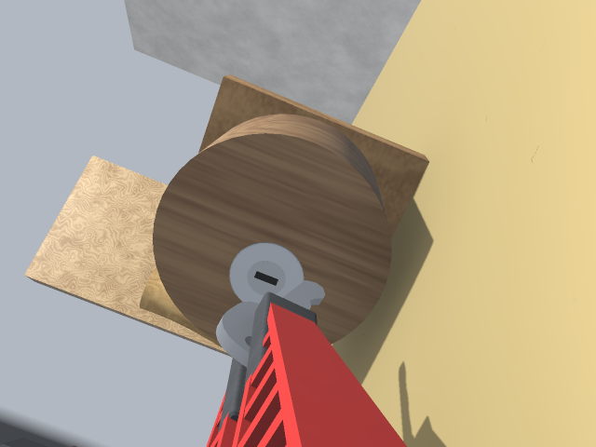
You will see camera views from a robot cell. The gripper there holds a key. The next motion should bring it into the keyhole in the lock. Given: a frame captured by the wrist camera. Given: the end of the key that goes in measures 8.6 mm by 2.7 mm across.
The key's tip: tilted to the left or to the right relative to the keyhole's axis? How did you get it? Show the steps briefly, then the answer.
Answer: Tip at [317, 288]
30 mm back along its center line: [277, 323]
If it were straight, that would be at [312, 341]
The difference has a component of 38.1 px to the left
At about 3.84 px/mm, that's 38.1 / 3.84 = 9.9 mm
Its rear end leans asin(9.9 / 30) = 19° that way, so its tip points to the right
So: Right
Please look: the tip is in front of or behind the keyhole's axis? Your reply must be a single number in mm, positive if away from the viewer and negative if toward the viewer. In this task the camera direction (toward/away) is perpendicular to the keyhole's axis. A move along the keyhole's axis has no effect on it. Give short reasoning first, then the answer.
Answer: Tip at [317, 288], keyhole at [266, 278]
Gap along the axis ≈ 28.6 mm
Pushed straight in, it lands at [320, 253]
Its miss has a component of 36.2 px toward the viewer
Scale that way ≈ 2.43 px/mm
Offset = 36.2 / 2.43 = 14.9 mm
So: -14.9
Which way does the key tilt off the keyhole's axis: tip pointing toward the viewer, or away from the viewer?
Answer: Away
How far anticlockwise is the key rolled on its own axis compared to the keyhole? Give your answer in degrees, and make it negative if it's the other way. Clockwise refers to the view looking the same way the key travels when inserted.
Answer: -7
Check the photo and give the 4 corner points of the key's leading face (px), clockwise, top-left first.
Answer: [316, 282], [322, 287], [318, 294], [312, 289]
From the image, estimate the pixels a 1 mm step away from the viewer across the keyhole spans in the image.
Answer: 2.4
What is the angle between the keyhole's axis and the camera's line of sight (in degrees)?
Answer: 27°
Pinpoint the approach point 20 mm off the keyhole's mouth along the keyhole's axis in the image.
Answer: [258, 303]
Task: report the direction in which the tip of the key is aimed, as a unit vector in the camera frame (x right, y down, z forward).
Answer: [0.39, -0.19, 0.90]
